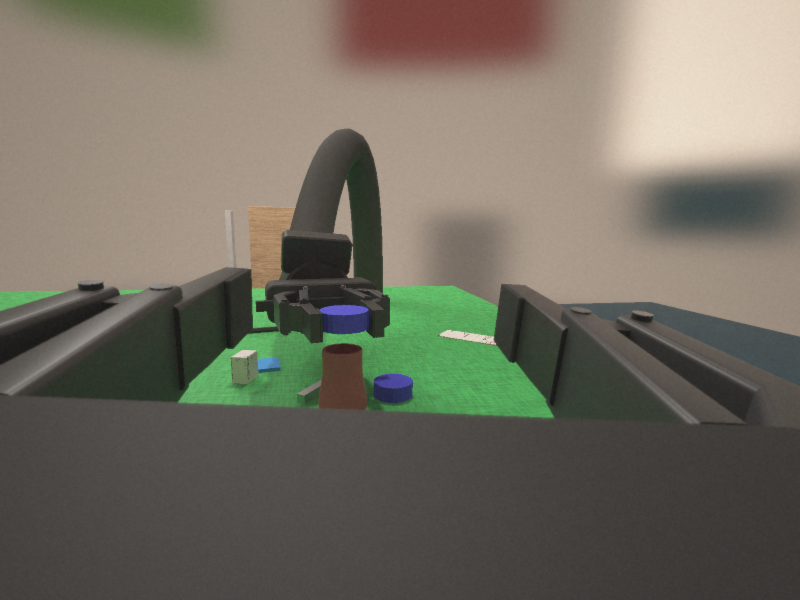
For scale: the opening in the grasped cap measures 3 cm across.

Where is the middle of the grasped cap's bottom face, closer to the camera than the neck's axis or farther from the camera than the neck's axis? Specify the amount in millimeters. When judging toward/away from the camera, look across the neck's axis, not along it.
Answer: Can't tell exactly from this view: probably between 2.0 mm closer and 9.0 mm farther. A closer look or another angle would help.
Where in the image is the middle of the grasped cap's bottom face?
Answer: (344,328)
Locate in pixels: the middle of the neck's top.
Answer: (342,348)
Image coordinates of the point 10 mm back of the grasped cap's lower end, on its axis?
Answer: (344,314)
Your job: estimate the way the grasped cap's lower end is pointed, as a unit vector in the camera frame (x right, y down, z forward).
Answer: [-0.01, 0.98, 0.18]
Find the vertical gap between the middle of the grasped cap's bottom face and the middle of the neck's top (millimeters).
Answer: 14.8 mm
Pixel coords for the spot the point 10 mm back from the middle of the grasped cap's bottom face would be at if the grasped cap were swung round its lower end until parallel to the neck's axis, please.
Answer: (344,314)
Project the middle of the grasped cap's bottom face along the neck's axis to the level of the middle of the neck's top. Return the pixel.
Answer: (344,347)
